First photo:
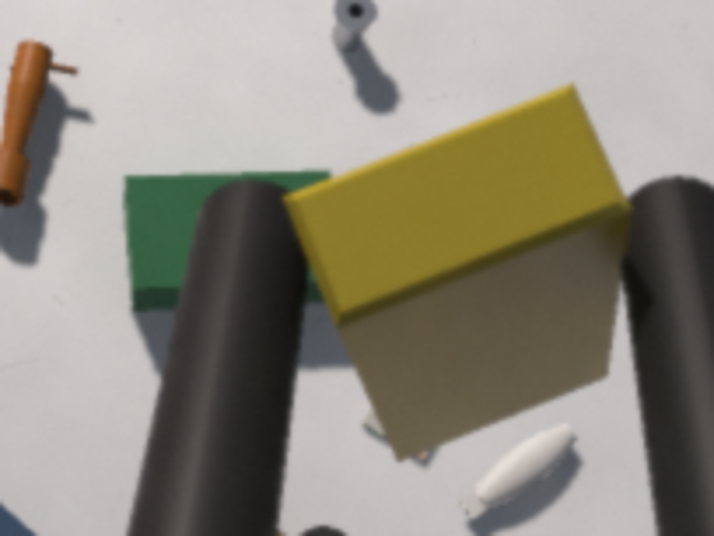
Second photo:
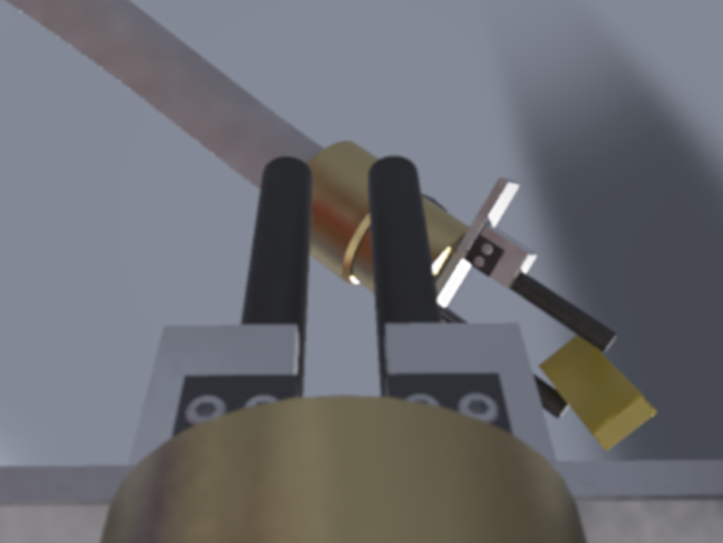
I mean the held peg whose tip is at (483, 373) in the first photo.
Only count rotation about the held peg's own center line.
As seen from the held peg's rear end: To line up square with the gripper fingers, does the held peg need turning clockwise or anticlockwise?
clockwise
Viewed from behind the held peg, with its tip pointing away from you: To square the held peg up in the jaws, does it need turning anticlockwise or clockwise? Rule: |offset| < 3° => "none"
clockwise
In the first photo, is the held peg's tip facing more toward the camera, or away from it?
away
